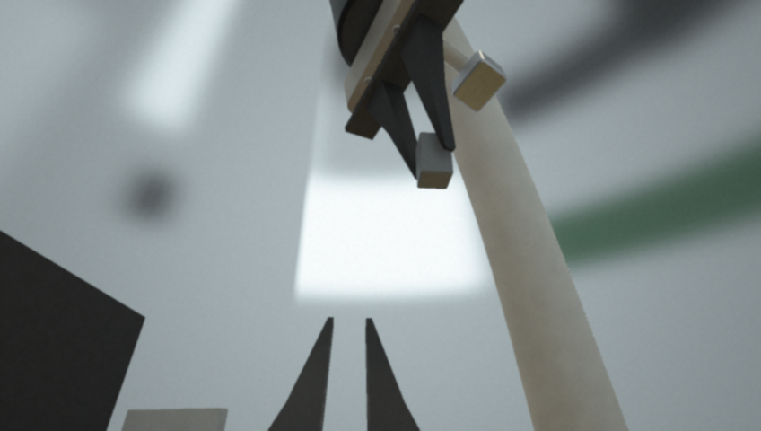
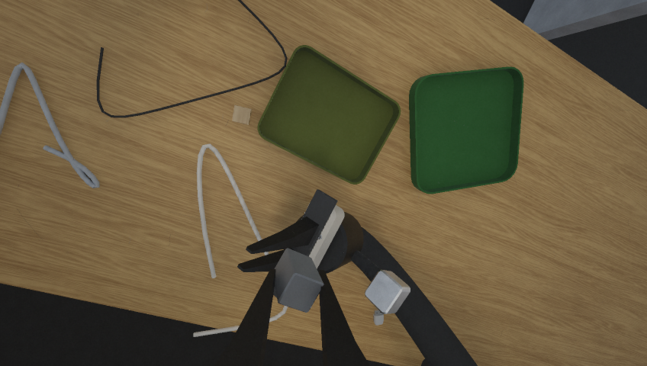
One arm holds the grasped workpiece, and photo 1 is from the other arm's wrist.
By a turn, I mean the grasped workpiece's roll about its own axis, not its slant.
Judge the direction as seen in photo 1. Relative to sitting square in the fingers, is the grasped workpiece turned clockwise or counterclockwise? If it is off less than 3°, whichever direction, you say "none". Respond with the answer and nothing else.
counterclockwise
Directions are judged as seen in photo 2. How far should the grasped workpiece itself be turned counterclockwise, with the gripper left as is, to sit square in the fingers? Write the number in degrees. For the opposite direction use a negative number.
27
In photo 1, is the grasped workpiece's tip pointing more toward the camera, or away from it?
toward
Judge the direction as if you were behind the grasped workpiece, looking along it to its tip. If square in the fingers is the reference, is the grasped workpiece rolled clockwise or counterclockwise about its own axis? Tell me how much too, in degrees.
clockwise, 27°
